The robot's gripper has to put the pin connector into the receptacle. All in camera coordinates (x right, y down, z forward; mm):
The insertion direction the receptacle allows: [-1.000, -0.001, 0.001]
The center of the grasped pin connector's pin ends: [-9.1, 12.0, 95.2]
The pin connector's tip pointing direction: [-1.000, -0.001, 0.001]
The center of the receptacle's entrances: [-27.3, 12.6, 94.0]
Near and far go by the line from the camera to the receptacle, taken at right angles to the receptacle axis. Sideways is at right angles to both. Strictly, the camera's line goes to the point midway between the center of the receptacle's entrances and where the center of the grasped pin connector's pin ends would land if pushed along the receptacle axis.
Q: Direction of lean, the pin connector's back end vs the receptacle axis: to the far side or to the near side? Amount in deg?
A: 0°
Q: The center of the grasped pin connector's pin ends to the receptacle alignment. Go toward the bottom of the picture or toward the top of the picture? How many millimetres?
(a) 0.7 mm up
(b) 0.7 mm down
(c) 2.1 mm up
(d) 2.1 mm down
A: b
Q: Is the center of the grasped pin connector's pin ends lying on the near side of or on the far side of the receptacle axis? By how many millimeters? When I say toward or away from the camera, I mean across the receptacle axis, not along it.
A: far side, 1.1 mm
